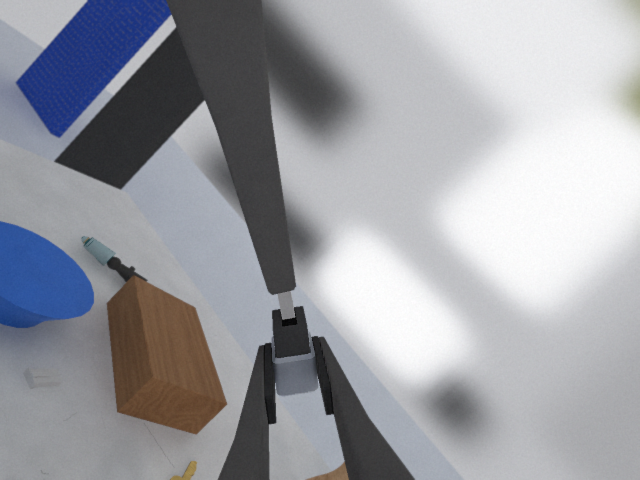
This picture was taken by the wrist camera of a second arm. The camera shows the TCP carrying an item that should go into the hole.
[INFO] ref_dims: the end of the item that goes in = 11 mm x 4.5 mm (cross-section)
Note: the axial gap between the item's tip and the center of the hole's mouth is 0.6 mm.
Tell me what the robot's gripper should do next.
Swing the item's rear end 3° right, pivoting on its leading end. Shift the item 3.6 mm to the near side. Then guide it straight in.
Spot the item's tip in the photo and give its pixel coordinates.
(288, 312)
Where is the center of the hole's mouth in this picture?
(288, 318)
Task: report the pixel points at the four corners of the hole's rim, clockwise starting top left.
(280, 312), (295, 310), (297, 324), (282, 326)
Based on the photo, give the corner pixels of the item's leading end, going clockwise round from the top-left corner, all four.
(281, 307), (293, 304), (295, 317), (282, 320)
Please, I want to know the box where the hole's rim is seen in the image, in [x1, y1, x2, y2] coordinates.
[280, 310, 297, 326]
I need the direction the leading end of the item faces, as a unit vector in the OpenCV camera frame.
[0.15, 0.95, 0.29]
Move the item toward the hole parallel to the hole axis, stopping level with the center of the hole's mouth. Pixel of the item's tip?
(288, 313)
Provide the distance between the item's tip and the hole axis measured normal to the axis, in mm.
3.6 mm
